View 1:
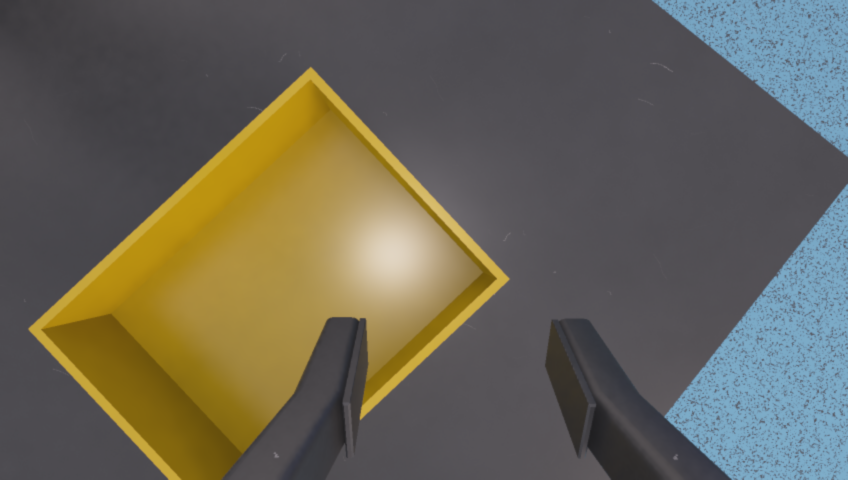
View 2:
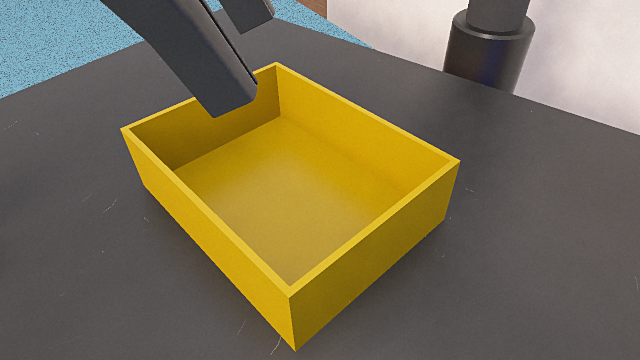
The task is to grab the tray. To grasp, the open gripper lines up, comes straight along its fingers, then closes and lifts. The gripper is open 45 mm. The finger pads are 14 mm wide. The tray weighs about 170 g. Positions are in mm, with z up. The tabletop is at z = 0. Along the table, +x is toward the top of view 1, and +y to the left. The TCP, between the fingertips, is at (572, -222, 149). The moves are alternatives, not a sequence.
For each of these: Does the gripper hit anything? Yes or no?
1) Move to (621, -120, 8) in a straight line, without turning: Yes
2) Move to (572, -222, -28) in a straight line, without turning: Yes
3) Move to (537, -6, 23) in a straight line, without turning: Yes
